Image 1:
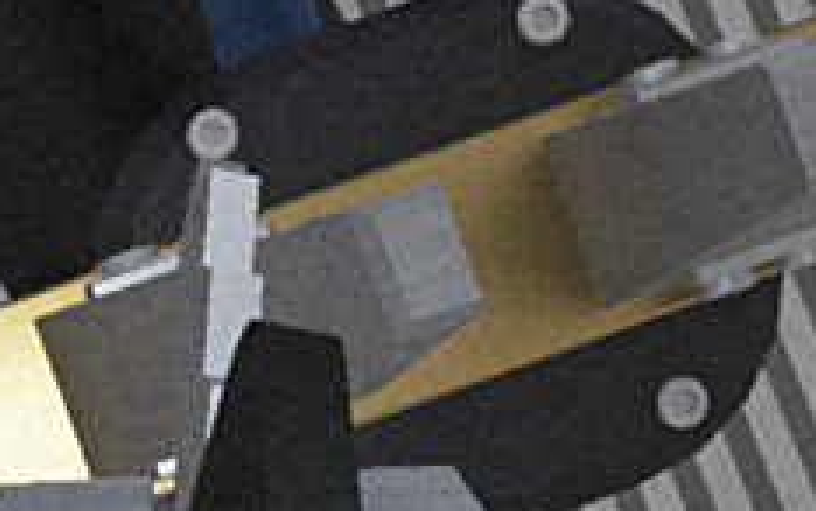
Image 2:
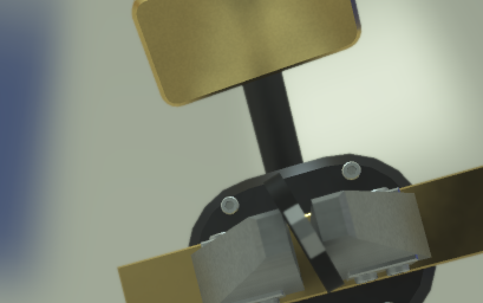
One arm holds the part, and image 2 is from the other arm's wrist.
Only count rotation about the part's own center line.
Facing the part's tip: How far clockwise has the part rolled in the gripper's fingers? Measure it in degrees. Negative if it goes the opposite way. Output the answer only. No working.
-15.4
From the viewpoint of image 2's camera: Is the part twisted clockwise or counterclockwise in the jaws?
counterclockwise
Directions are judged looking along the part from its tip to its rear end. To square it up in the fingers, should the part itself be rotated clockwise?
yes
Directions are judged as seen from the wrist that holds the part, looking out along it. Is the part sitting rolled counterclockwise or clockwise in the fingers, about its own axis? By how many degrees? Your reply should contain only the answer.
15.4 degrees clockwise
